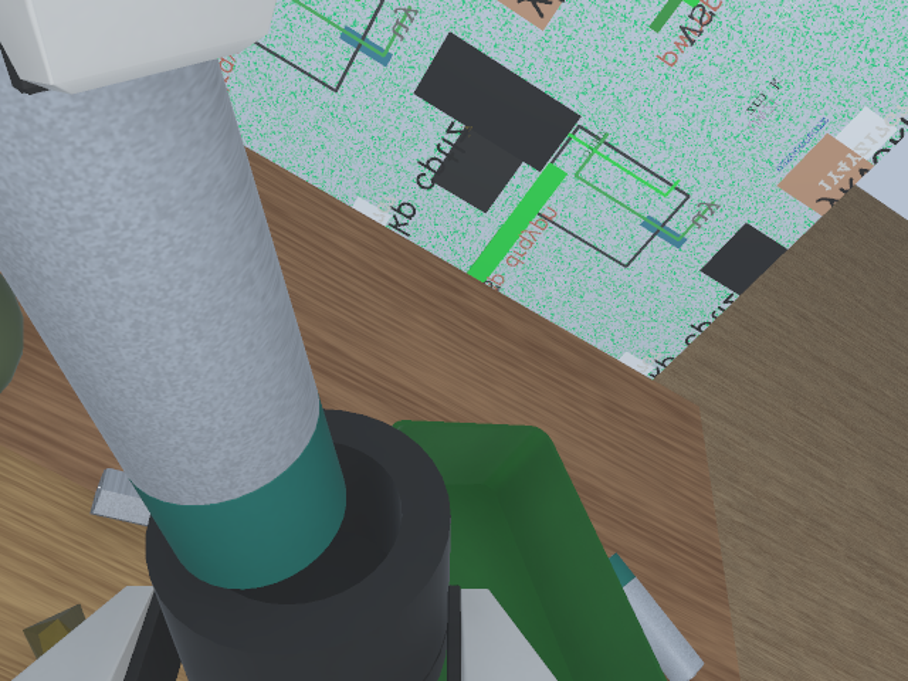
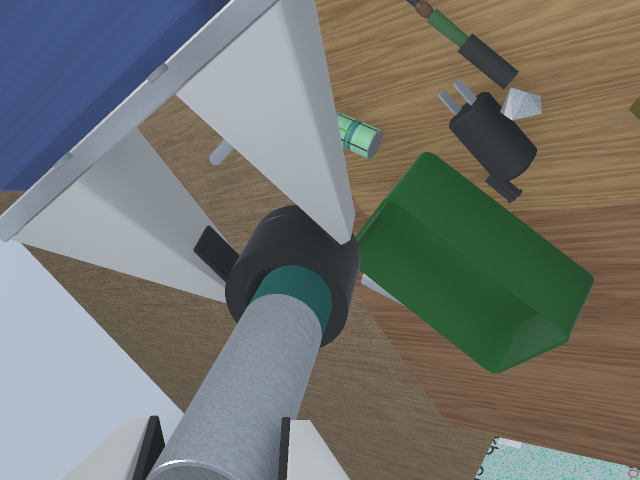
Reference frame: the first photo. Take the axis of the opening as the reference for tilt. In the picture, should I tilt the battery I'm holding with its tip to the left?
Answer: Yes
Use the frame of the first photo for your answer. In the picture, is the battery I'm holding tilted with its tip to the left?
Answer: No
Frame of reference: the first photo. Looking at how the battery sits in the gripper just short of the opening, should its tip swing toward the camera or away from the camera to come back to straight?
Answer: Its tip should swing 3.6° toward the camera.
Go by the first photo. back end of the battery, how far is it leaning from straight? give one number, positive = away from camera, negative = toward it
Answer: -3.6°
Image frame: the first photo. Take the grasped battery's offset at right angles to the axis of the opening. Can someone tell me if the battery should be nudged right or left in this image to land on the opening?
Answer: It should be nudged right.
